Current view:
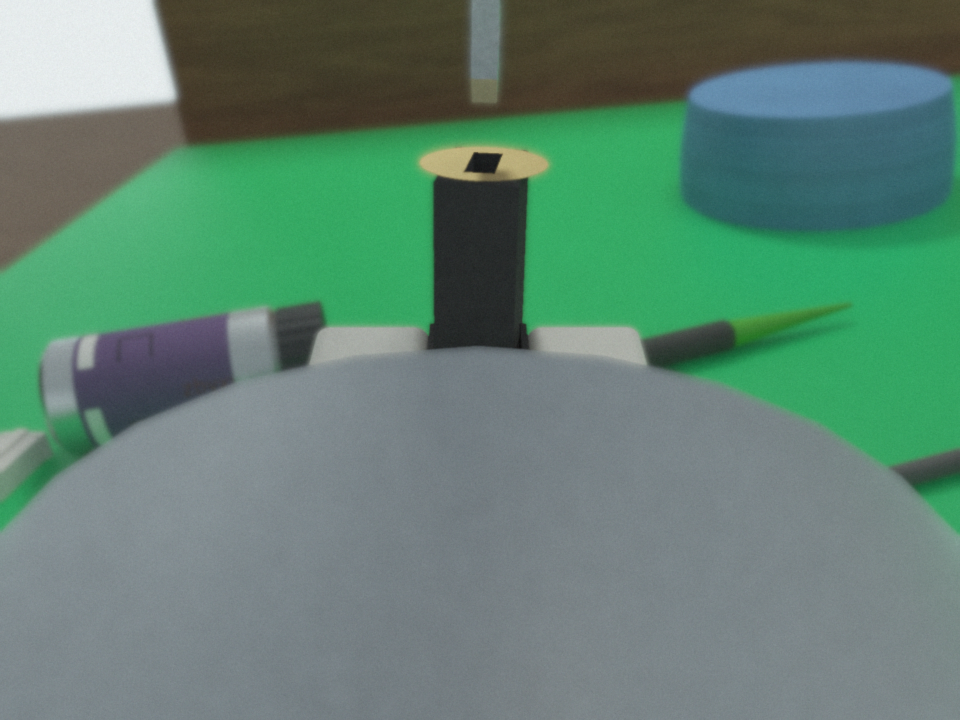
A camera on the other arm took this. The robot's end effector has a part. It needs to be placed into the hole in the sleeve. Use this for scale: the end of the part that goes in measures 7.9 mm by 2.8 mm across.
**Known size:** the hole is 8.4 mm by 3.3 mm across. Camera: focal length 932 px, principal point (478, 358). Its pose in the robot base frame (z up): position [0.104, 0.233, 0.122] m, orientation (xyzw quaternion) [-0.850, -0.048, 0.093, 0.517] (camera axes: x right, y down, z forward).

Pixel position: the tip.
(484, 100)
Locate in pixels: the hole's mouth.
(483, 162)
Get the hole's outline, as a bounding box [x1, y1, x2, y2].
[463, 152, 503, 174]
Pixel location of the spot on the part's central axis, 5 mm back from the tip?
(485, 52)
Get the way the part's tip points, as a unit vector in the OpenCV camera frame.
[-0.02, 0.89, 0.46]
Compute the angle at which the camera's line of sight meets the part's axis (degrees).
78°
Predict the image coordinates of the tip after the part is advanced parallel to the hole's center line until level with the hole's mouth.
(483, 157)
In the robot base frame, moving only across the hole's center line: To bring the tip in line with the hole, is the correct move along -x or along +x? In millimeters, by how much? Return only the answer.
+x, 0.4 mm
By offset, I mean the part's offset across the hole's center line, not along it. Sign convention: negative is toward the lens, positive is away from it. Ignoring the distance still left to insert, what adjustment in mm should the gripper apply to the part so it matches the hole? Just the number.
-2.4
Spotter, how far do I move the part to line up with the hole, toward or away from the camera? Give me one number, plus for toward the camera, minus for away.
+2.4 mm
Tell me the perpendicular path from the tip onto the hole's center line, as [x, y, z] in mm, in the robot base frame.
[0.4, -2.4, 0.0]
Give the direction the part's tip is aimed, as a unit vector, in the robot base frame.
[-0.12, -0.02, -0.99]
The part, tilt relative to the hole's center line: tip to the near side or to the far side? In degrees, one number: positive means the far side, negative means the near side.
0
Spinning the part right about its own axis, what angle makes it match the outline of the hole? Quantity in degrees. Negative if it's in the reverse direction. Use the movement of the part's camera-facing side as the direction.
-5
